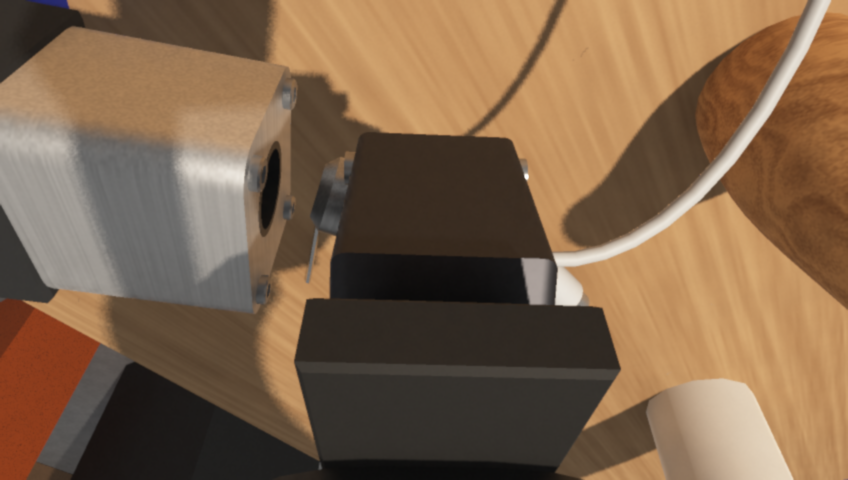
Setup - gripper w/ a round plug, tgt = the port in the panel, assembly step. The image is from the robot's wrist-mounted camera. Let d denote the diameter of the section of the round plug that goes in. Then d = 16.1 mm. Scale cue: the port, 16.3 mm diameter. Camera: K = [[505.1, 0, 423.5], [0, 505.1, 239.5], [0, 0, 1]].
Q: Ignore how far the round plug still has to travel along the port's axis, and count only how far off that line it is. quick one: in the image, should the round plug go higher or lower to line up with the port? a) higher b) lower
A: b
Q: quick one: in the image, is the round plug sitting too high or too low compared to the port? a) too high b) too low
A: a
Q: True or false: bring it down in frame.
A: True
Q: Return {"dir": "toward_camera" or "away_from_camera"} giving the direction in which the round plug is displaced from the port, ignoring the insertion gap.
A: {"dir": "away_from_camera"}
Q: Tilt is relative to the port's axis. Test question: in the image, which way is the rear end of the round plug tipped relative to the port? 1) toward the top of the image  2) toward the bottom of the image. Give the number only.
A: 2
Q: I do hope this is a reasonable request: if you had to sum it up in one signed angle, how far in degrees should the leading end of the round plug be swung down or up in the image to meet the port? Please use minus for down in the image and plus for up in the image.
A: -8°
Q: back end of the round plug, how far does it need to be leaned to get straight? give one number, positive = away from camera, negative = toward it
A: -6°
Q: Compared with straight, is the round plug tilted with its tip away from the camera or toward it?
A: It's tilted with its tip toward the camera.
